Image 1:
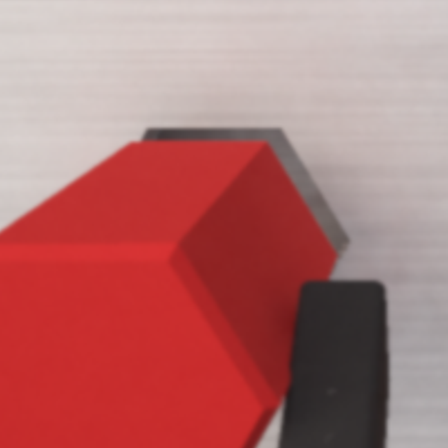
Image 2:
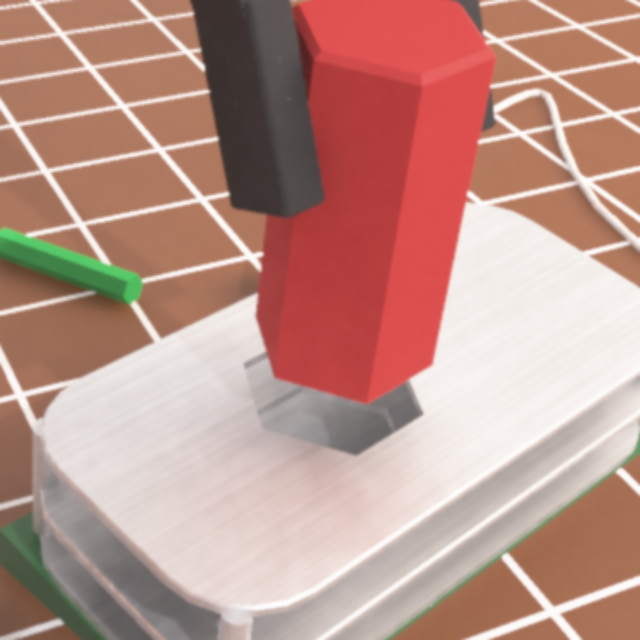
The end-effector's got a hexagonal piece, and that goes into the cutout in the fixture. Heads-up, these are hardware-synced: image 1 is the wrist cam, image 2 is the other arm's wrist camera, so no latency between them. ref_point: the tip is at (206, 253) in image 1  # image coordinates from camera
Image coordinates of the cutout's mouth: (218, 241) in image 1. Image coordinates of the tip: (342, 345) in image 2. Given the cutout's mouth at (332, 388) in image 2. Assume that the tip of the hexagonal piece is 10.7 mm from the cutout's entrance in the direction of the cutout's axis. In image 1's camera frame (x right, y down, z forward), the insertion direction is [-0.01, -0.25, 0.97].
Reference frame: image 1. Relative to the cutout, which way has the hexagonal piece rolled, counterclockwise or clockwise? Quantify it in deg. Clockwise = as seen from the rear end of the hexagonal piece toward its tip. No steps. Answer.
0.0 degrees

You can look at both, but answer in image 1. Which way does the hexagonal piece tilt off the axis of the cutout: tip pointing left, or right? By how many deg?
0.0 degrees

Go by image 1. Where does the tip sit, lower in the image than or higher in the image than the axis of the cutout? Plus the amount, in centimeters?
higher, 0.07 cm

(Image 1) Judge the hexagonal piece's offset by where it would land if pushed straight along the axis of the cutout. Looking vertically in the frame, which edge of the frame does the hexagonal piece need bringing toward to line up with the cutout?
The bottom edge
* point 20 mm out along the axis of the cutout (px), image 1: (193, 275)
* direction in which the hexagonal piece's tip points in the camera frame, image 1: [-0.01, -0.25, 0.97]
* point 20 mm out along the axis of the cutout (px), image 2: (345, 302)
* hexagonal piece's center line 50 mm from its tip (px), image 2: (380, 104)
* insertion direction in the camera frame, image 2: [-0.11, 0.83, 0.54]
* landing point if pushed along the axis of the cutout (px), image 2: (335, 390)
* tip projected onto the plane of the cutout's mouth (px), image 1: (219, 236)
